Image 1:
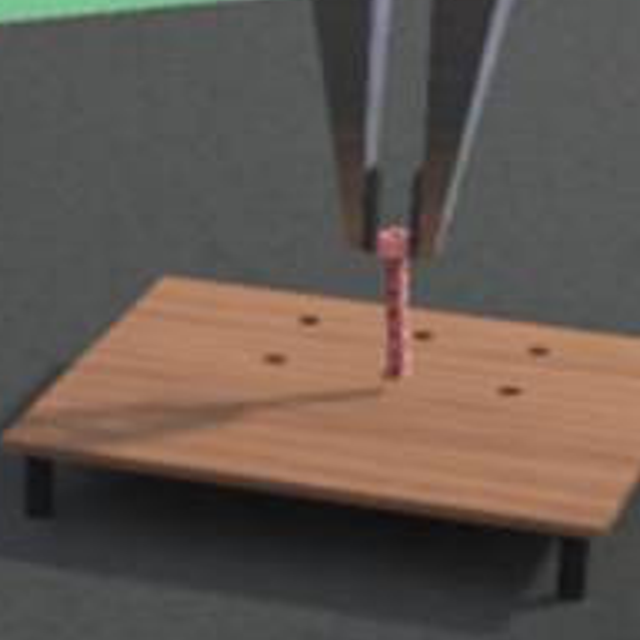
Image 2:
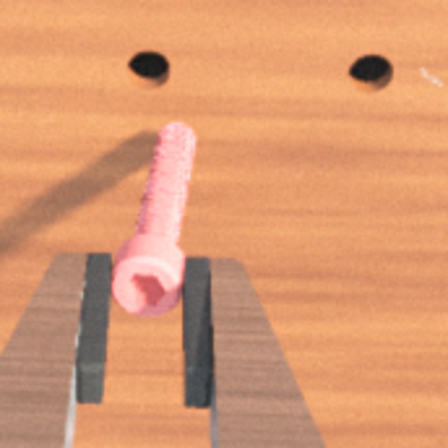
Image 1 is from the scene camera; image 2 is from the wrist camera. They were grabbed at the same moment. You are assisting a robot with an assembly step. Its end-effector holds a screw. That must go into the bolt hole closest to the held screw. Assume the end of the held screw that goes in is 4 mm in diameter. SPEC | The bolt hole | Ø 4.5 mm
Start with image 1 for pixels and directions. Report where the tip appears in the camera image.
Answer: (398, 374)

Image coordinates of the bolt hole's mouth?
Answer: (391, 375)

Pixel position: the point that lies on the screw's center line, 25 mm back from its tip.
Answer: (394, 237)

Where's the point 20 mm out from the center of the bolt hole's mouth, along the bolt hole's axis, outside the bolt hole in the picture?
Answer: (397, 269)

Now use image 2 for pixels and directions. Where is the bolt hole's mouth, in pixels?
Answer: (148, 70)

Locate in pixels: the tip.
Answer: (176, 138)

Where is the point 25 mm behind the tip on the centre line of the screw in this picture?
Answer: (146, 284)

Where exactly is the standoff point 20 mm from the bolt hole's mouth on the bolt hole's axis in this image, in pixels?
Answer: (144, 183)

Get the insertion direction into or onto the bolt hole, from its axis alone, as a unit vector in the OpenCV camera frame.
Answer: [0.03, -0.52, 0.85]

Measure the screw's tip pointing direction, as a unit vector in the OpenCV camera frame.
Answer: [0.13, -0.48, 0.87]

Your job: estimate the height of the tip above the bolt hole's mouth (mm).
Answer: 2.7 mm

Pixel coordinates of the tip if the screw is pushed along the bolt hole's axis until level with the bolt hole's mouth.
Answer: (176, 124)

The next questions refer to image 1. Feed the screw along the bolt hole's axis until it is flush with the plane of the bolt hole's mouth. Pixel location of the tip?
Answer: (397, 389)

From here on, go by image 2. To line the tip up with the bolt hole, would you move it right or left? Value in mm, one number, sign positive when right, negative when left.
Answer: -3.0

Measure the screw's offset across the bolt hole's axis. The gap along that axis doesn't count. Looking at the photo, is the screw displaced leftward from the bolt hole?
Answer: No

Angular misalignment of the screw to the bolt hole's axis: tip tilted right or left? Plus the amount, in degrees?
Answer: Right, 5.9 degrees

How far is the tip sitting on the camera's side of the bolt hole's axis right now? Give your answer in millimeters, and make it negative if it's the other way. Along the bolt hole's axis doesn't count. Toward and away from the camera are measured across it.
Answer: -6.3

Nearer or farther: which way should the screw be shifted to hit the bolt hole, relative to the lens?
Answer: Nearer

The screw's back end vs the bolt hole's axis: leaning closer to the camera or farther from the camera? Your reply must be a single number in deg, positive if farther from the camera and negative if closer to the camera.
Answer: -2.7

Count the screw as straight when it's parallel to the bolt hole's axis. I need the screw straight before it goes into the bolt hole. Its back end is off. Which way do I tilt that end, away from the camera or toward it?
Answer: Away from the camera.

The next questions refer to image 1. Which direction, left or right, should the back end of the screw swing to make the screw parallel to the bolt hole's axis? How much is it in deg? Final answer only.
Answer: Right, 5.1 degrees

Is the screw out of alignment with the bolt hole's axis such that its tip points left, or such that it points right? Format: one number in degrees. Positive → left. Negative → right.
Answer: -5.1
